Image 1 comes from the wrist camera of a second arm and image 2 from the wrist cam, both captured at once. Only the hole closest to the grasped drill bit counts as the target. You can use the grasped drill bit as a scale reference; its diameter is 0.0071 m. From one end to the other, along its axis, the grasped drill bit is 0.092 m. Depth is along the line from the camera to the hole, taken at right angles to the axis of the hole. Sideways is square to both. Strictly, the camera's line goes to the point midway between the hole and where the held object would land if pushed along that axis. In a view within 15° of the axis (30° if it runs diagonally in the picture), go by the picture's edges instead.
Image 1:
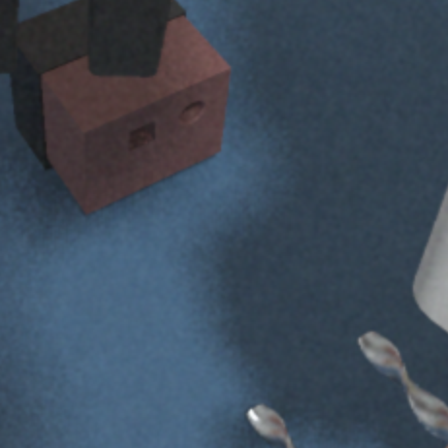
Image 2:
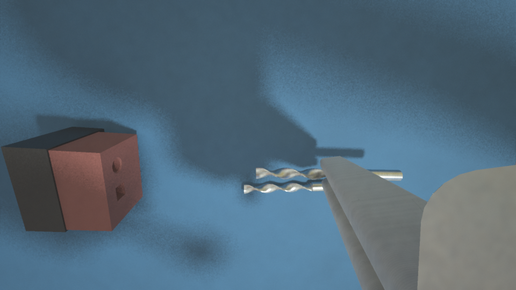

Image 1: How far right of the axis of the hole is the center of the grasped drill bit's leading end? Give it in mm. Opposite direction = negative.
-2.2

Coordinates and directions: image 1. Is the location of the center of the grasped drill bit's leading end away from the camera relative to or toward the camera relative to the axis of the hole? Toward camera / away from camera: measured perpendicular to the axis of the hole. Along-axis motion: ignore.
Away
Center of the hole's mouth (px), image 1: (192, 113)
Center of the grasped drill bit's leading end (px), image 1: (366, 336)
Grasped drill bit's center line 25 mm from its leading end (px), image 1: (438, 420)
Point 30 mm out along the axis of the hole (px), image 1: (253, 186)
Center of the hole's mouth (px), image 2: (117, 165)
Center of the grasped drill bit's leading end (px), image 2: (256, 172)
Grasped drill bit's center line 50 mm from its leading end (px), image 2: (335, 174)
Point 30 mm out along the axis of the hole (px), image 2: (171, 168)
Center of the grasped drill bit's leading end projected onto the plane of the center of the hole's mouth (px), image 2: (119, 166)
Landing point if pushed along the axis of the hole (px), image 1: (188, 119)

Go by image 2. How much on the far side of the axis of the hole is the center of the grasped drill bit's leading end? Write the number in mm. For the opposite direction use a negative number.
2.5

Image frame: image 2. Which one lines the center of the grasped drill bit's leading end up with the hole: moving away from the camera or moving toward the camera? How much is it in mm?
Toward, 2.5 mm

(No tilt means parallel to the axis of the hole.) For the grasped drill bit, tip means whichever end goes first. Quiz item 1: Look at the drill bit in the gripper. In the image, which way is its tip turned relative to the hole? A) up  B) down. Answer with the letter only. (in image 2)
B

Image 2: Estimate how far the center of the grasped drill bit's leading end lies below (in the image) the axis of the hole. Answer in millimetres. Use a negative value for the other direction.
0.4

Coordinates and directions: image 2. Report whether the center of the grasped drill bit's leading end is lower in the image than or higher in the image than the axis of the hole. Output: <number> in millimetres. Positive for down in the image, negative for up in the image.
0.4
